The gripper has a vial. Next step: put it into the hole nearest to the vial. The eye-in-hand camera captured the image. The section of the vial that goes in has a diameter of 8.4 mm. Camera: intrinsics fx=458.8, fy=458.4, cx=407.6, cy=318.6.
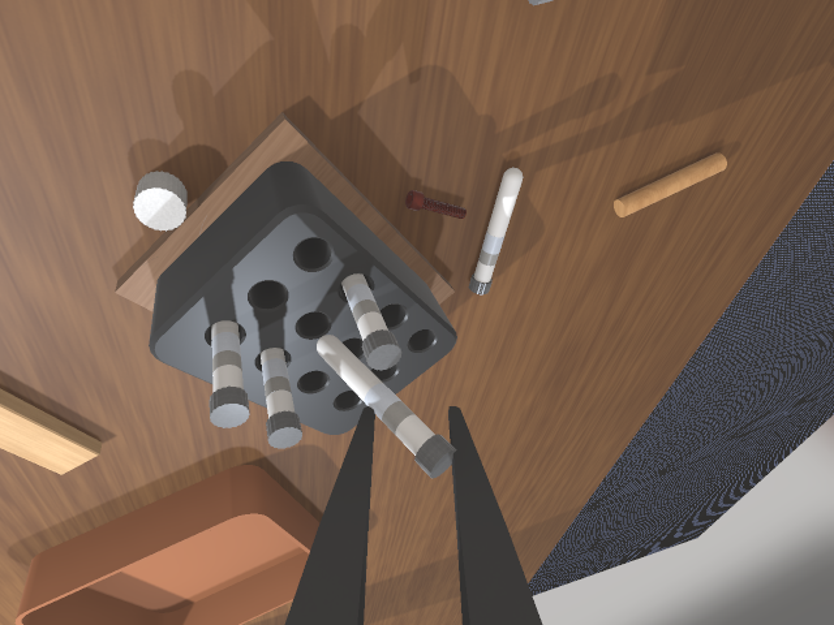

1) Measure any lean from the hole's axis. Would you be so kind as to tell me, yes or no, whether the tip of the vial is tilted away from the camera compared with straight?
No

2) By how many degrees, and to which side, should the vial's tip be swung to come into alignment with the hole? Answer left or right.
22 degrees, right

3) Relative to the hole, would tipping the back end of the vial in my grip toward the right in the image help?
No

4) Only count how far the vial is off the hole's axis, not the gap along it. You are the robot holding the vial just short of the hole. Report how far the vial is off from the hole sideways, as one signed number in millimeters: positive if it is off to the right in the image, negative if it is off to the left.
+1.5 mm

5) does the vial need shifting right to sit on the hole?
no

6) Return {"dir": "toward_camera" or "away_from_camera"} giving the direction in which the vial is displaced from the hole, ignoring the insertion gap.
{"dir": "away_from_camera"}
